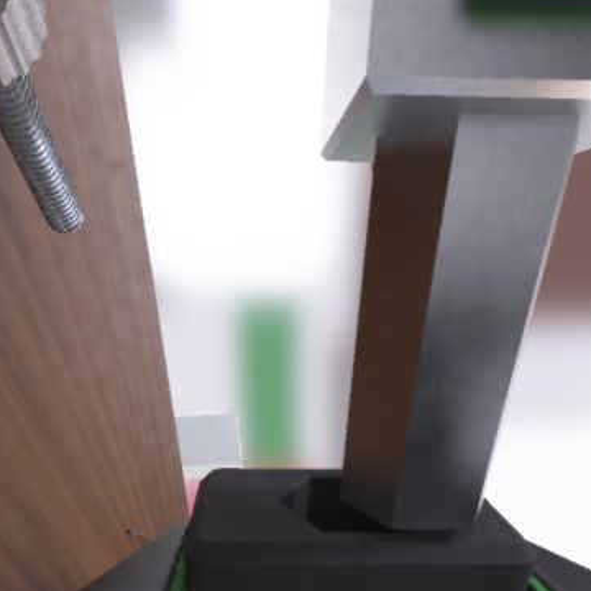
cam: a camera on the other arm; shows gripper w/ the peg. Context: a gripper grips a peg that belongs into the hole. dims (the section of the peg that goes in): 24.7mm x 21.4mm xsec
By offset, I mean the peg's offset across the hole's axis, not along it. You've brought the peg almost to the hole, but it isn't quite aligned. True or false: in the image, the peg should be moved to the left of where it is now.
True
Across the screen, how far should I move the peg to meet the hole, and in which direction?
9.7 mm to the left
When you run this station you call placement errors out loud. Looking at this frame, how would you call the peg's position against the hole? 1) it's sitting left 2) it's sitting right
2
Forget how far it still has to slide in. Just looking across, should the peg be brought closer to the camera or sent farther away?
farther away
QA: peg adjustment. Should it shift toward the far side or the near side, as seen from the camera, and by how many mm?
Far side, 1.7 mm
